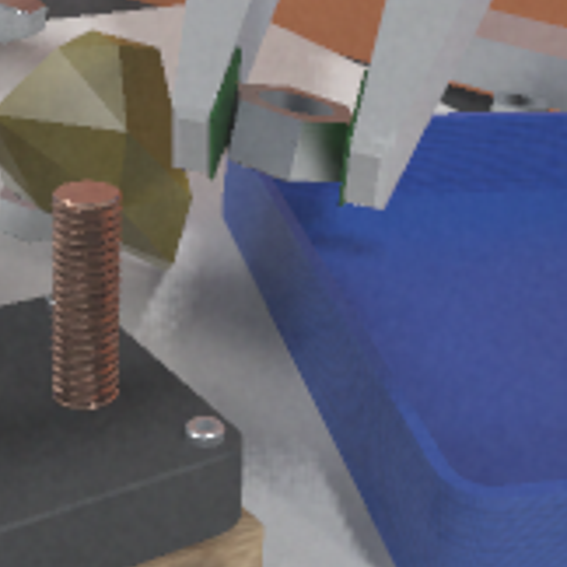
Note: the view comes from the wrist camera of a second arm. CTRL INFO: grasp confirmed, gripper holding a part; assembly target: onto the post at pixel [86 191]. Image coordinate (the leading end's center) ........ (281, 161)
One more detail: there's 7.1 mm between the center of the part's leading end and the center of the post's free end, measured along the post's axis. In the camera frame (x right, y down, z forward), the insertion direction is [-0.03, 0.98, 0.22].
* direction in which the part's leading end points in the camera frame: [-0.22, 0.96, 0.18]
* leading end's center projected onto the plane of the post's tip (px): (279, 210)
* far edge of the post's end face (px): (89, 180)

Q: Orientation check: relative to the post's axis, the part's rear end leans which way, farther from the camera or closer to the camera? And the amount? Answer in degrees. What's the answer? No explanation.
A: farther, 2°
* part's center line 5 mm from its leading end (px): (290, 127)

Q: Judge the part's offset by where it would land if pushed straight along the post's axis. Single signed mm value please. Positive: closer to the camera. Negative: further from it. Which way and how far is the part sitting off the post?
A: 5.8

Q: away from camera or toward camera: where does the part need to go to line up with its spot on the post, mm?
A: away from camera, 5.8 mm

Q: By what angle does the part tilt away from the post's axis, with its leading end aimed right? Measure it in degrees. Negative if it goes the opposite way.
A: -11

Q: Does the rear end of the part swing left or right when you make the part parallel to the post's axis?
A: left
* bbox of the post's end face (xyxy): [52, 180, 120, 204]
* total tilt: 11°
